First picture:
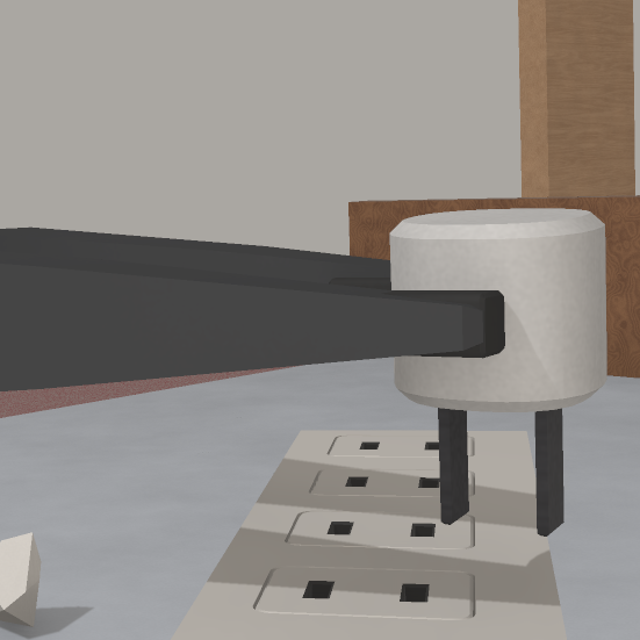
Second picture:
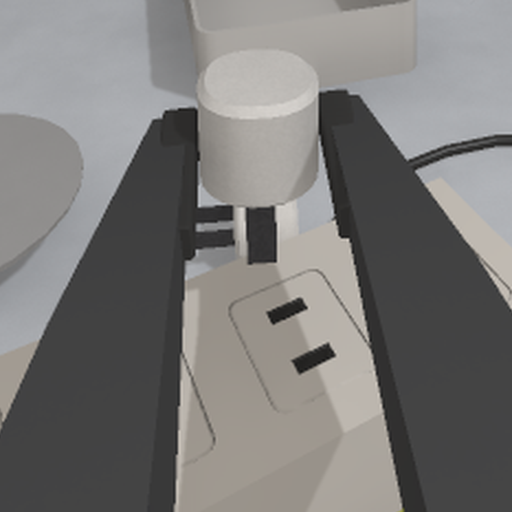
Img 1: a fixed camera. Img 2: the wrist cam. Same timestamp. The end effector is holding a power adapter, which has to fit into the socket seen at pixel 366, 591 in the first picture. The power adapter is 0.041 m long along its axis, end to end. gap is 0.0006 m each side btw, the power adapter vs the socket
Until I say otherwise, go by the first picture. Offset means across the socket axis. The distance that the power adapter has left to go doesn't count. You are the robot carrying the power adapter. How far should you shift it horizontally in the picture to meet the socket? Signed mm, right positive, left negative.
-17.7 mm

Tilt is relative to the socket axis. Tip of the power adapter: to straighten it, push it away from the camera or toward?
Toward
